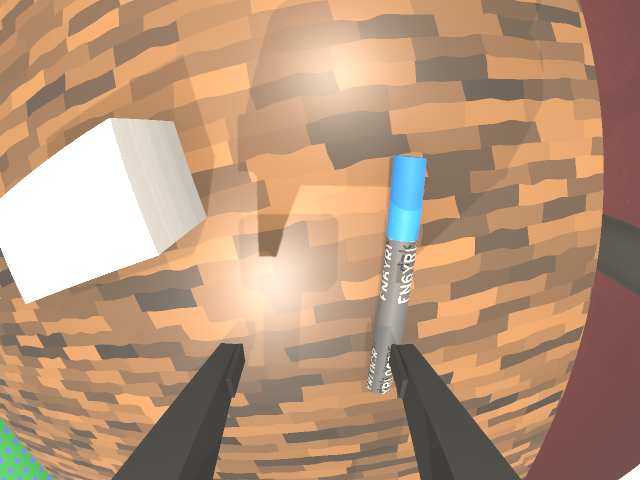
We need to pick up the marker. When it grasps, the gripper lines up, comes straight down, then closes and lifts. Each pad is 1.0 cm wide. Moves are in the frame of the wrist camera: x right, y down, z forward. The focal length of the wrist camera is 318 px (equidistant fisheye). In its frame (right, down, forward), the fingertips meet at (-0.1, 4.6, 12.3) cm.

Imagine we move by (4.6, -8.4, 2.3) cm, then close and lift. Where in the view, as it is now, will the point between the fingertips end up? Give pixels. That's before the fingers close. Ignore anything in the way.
(411, 161)

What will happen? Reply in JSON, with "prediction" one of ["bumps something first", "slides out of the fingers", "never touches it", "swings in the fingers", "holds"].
{"prediction": "holds"}
